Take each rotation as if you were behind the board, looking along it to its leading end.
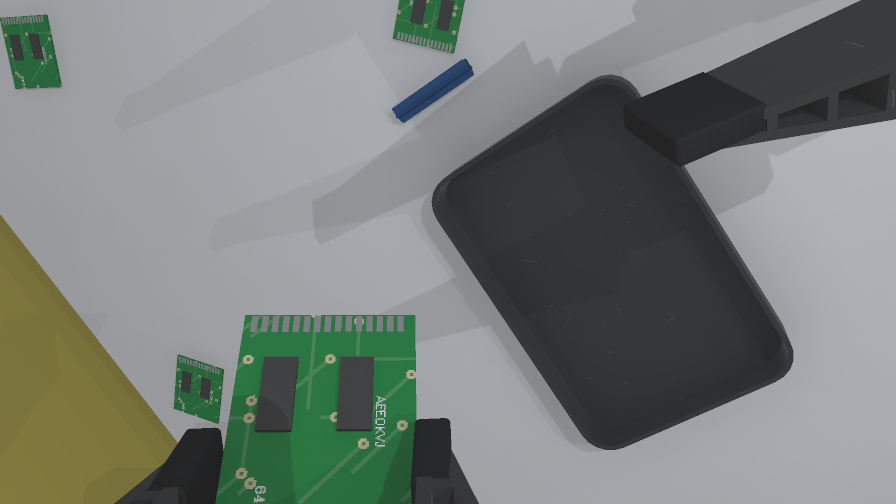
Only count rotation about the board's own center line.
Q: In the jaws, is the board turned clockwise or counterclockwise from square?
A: Clockwise
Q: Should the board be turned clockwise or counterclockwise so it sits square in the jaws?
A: Counterclockwise
